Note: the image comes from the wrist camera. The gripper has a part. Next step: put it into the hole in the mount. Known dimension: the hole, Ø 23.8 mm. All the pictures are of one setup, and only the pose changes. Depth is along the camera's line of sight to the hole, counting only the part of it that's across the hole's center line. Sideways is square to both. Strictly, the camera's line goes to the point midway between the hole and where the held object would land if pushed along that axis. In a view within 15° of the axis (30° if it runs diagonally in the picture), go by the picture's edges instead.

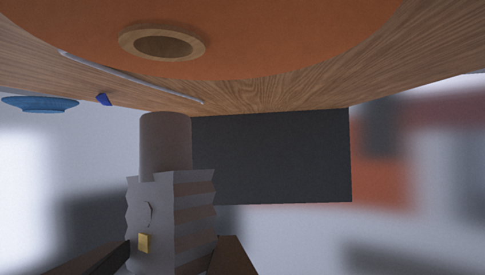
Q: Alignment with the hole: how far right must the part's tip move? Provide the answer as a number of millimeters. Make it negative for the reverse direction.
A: 1.1
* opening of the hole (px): (164, 48)
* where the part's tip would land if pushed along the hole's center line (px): (162, 49)

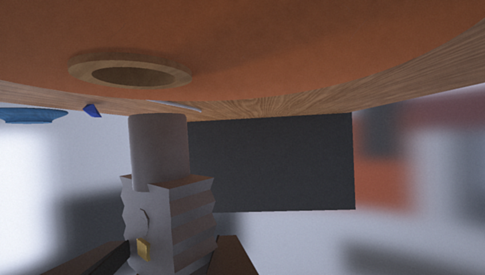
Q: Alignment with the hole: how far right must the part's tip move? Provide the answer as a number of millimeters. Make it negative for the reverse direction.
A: -5.9
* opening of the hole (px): (137, 78)
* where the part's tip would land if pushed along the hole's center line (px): (156, 87)

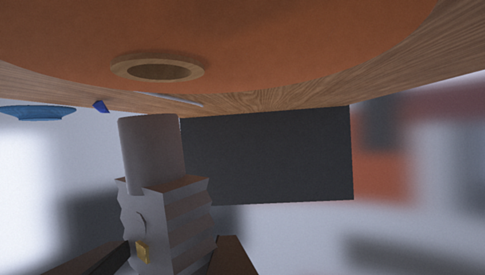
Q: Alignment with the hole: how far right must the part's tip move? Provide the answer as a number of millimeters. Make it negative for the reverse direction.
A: 5.7
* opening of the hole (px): (161, 72)
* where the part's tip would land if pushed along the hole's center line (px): (144, 69)

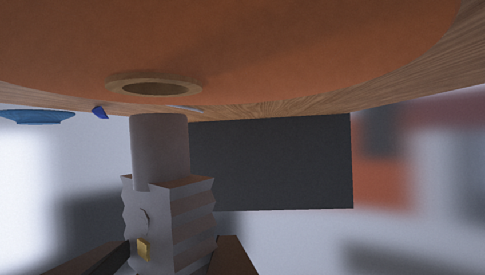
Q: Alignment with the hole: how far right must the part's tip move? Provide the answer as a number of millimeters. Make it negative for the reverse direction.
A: 0.0
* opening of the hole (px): (157, 89)
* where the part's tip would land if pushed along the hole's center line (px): (157, 89)

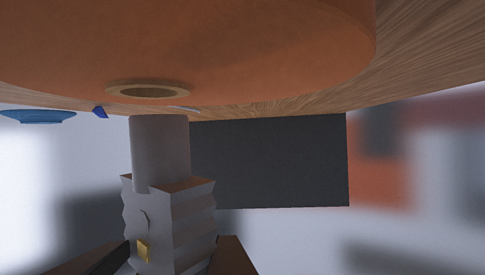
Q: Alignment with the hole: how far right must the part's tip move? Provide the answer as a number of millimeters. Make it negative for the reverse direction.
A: -2.7
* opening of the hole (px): (150, 93)
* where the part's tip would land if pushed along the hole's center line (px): (157, 84)

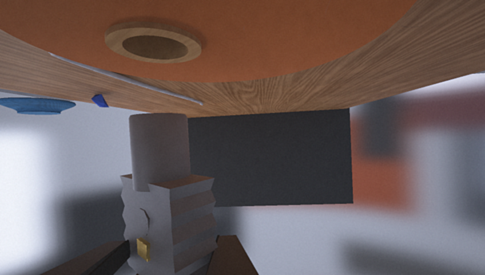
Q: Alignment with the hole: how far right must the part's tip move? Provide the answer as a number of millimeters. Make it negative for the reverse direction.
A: 0.7
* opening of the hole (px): (157, 49)
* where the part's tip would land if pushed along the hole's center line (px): (155, 47)

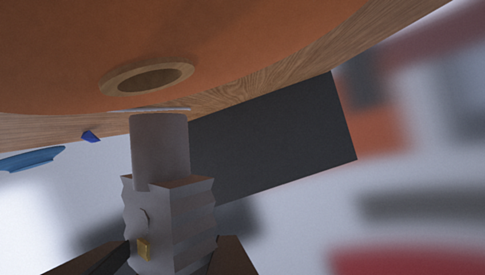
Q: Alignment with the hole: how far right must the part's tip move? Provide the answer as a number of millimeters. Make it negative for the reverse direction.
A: 1.9
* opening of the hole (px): (151, 81)
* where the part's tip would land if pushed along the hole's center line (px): (146, 82)

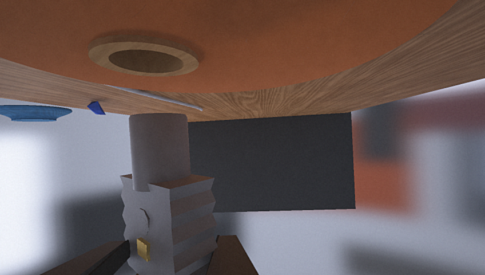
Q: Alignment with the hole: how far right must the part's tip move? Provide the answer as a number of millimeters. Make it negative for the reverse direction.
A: -2.4
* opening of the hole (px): (148, 63)
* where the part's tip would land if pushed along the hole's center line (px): (156, 69)
